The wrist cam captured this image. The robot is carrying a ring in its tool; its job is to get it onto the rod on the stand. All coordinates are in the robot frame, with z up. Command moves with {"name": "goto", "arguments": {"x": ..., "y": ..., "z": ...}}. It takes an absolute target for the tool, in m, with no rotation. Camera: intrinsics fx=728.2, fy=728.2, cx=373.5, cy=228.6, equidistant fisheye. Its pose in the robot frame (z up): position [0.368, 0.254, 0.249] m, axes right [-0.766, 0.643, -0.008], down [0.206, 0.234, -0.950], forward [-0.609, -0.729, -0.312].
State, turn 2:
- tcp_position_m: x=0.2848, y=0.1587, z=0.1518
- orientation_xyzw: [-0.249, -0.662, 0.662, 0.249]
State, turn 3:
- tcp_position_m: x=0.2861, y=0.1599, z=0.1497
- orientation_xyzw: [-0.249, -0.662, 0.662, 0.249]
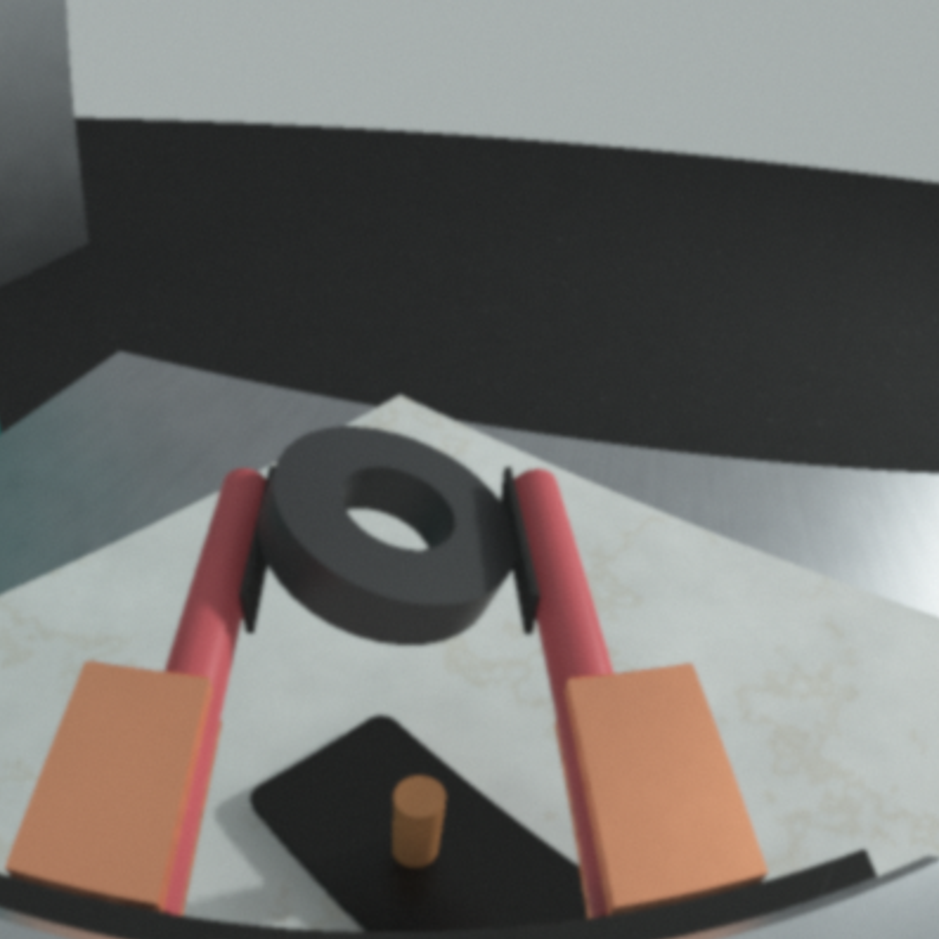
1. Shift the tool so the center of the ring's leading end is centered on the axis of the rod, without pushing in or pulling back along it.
{"name": "goto", "arguments": {"x": 0.2825, "y": 0.1729, "z": 0.1497}}

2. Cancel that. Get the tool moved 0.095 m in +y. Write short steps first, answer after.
Now at x=0.2861, y=0.1599, z=0.1497
Move by x=0.0000, y=0.0950, z=0.0000
x: 0.2861 + 0.0000 = 0.2861
y: 0.1599 + 0.0950 = 0.2549
z: 0.1497 + 0.0000 = 0.1497
Final answer: {"name": "goto", "arguments": {"x": 0.2861, "y": 0.2549, "z": 0.1497}}
